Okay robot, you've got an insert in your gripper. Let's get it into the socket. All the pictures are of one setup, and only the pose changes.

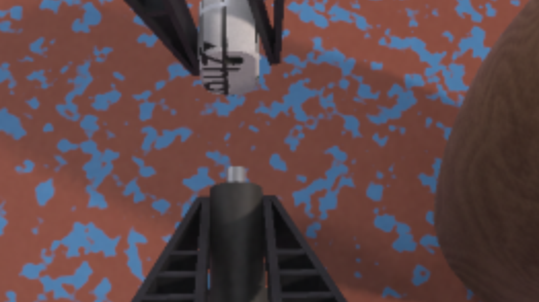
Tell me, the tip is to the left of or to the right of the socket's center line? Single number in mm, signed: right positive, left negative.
0.0
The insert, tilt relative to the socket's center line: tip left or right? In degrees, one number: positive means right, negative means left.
0.0
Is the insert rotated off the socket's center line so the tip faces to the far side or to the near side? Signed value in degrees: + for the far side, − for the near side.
0.0
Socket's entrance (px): [234, 60]
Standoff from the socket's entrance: 28.9 mm

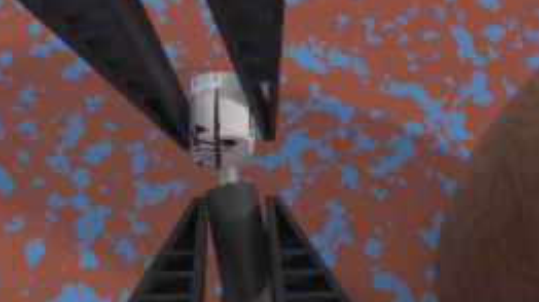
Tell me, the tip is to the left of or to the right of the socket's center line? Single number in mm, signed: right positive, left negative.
-0.3
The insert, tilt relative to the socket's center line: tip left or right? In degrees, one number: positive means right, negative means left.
-10.0
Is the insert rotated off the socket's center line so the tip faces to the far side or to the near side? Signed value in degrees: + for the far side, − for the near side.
-1.4
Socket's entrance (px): [227, 143]
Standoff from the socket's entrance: 7.2 mm

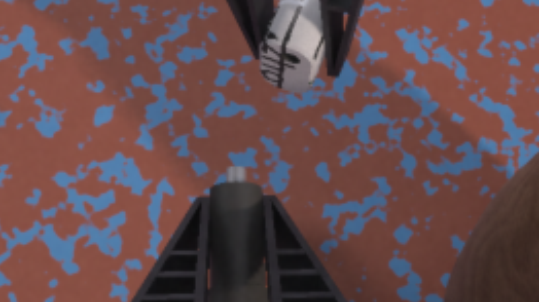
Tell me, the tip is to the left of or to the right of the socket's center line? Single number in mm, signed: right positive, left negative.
-1.8
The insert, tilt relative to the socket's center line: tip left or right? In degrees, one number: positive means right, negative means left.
-22.7
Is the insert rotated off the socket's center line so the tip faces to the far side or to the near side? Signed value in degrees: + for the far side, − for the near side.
4.1
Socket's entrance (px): [291, 58]
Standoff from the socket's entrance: 35.1 mm

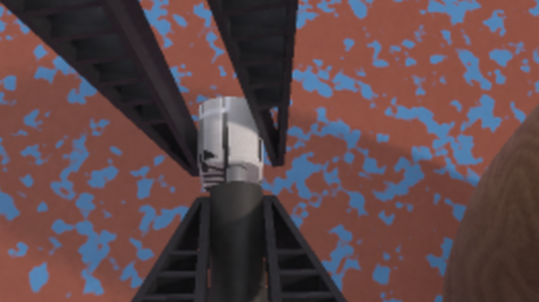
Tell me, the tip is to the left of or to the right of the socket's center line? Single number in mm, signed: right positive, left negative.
0.0
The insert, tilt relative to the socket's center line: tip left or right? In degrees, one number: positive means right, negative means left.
0.0
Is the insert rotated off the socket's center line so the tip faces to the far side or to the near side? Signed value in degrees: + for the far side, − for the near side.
0.4
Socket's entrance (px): [235, 168]
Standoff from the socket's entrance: 0.2 mm

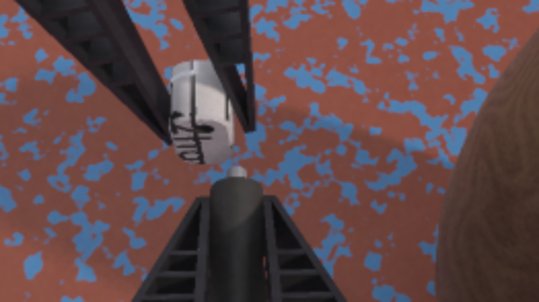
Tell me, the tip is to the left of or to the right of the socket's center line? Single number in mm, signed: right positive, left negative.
7.8
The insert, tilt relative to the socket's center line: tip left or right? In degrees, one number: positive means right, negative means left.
0.5
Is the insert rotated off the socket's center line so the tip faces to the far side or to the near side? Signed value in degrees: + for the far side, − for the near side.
6.8
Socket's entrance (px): [204, 129]
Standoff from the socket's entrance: 10.8 mm

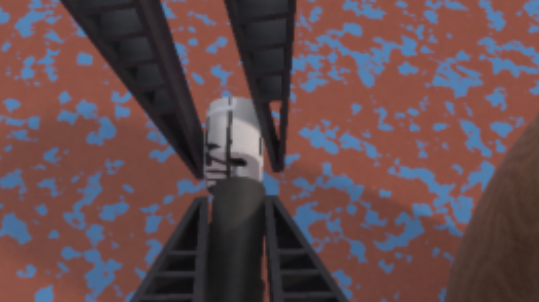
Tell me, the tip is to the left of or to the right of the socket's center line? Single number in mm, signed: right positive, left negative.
1.0
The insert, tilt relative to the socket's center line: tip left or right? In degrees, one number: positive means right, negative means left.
1.2
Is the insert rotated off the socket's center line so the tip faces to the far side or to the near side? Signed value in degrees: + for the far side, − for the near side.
2.1
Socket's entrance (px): [237, 162]
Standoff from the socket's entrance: 7.9 mm

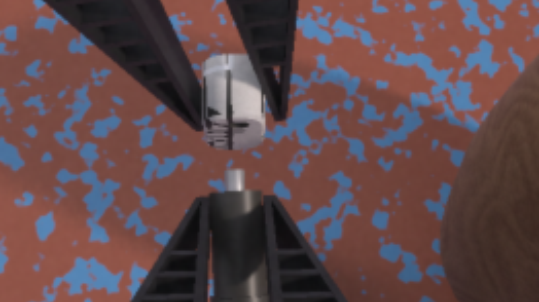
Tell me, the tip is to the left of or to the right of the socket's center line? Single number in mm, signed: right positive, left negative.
-1.5
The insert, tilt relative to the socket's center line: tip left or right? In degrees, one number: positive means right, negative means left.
-1.5
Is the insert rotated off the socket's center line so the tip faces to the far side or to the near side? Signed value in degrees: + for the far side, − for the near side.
-12.4
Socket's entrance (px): [239, 125]
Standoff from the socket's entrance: 12.0 mm
